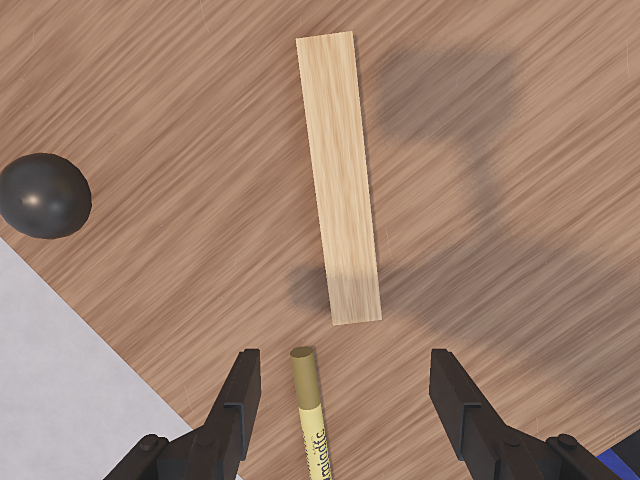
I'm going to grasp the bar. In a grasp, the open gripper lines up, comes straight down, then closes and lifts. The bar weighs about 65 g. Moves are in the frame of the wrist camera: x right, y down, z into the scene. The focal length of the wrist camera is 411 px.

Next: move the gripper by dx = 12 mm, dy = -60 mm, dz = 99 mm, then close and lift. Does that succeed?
Yes
